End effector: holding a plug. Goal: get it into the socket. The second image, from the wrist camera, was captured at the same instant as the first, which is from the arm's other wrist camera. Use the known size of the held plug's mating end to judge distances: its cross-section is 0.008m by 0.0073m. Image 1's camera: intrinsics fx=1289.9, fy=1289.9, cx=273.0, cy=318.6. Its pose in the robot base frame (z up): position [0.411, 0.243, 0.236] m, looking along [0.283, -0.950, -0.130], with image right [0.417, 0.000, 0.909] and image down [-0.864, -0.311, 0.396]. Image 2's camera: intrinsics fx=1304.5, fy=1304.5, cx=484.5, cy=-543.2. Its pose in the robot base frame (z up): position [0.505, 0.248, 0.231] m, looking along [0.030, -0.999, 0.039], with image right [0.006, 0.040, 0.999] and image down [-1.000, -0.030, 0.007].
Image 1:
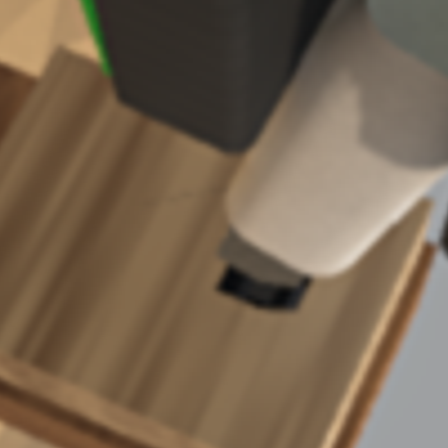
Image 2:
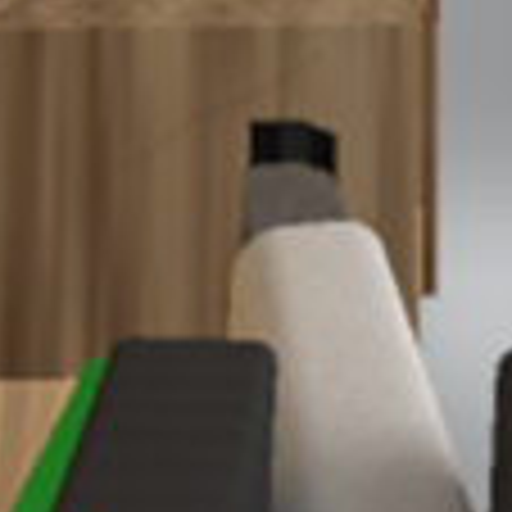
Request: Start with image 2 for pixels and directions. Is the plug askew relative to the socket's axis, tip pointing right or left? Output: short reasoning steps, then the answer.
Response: Tip at (285, 213)
30 mm back along its center line: (348, 487)
If it were straight, that would be at (225, 502)
The difference has a component of 117.7 px right
At about 17.42 px/mm, that's 117.7 / 17.42 = 6.8 mm
Its tail end leans asin(6.8 / 30) = 13° that way, so its tip points left
Answer: Left
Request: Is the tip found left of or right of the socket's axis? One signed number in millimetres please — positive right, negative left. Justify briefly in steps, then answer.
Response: Tip at (285, 213), socket at (293, 169)
Gap along the axis ≈ 6.9 mm
Pushed straight in, it lands at (294, 168)
Its miss has a component of 1.1 px right
Scale that way ≈ 11.74 px/mm
Offset = 1.1 / 11.74 = 0.1 mm
Answer: 0.1
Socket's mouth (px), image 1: (272, 266)
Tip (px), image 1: (273, 238)
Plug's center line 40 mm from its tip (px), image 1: (425, 40)
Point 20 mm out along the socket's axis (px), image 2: (262, 316)
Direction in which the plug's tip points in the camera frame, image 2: [-0.27, 0.03, 0.96]
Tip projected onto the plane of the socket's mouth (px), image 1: (273, 266)
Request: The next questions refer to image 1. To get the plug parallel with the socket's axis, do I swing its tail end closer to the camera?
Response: No
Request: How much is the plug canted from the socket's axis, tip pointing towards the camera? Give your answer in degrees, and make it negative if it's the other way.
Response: -6
